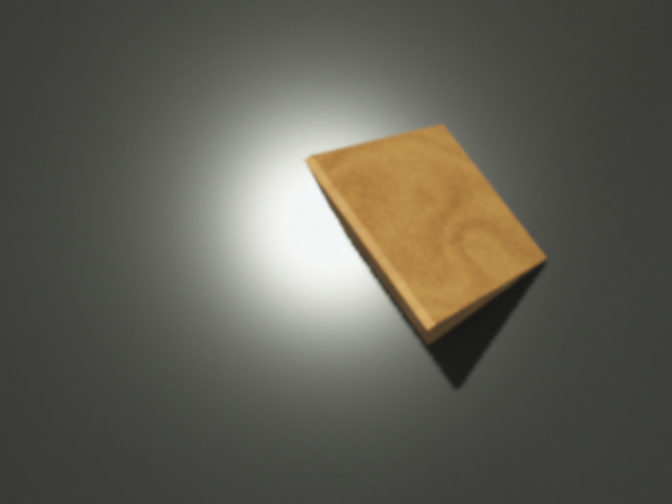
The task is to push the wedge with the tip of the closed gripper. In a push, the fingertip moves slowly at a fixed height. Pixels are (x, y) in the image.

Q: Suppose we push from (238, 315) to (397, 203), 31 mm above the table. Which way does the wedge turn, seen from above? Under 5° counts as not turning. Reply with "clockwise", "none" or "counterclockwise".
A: clockwise
